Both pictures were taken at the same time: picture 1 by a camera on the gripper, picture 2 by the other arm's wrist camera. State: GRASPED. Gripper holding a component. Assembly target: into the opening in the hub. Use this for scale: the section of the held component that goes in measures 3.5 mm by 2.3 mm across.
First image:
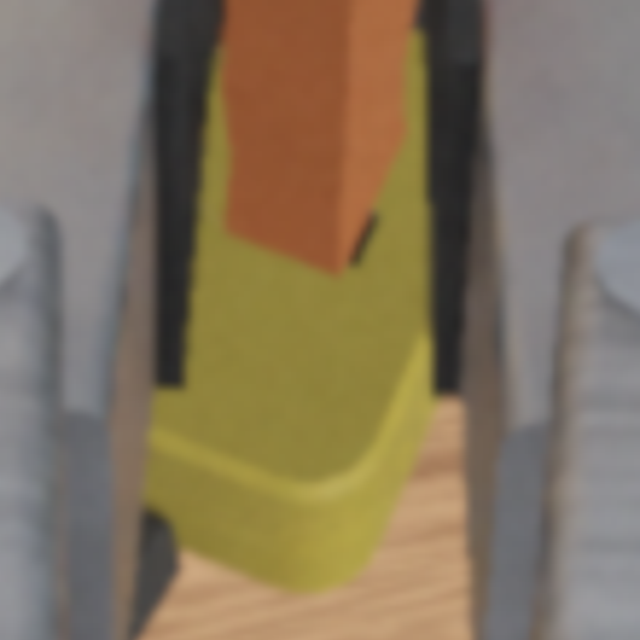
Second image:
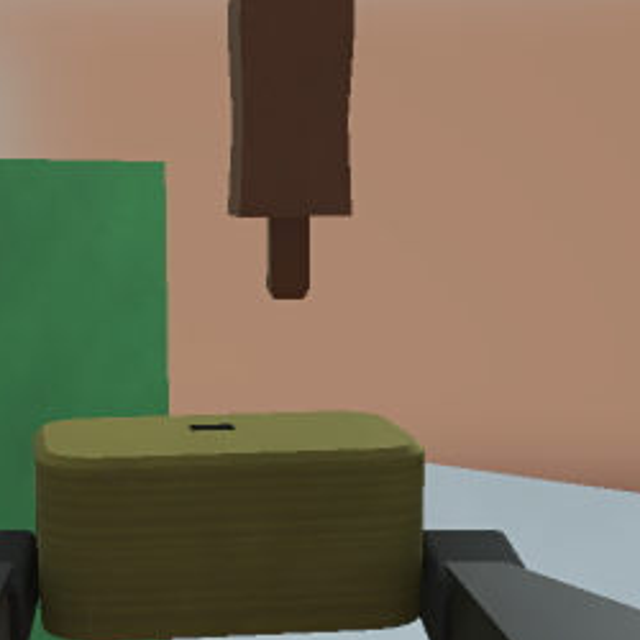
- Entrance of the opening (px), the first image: (348, 233)
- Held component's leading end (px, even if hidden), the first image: (313, 243)
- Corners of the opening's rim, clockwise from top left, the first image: (340, 201), (378, 215), (356, 265), (317, 250)
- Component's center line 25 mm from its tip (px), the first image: (321, 24)
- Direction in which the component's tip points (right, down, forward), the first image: [-0.04, 0.62, 0.78]
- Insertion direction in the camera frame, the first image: [-0.04, 0.62, 0.78]
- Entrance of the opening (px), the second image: (211, 427)
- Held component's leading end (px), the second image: (287, 298)
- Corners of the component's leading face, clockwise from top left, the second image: (272, 298), (300, 297), (303, 299), (275, 299)
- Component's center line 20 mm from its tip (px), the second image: (289, 71)
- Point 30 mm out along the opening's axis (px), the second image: (210, 91)
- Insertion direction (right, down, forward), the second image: [0.01, 0.97, 0.23]
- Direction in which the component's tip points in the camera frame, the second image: [0.01, 0.97, 0.23]
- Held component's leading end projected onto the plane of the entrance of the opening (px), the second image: (287, 424)
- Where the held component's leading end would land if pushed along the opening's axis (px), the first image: (311, 329)
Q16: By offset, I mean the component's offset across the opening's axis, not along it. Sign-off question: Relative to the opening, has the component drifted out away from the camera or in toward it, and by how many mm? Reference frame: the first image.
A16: In toward the camera, 6.8 mm
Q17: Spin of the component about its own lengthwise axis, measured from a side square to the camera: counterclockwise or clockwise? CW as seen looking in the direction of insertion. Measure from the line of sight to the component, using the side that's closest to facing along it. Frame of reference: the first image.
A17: Clockwise
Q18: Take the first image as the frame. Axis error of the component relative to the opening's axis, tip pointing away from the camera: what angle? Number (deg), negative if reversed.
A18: 0
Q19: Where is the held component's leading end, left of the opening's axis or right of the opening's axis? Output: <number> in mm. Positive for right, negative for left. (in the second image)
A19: +7.0
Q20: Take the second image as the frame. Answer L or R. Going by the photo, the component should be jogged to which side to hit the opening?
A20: L
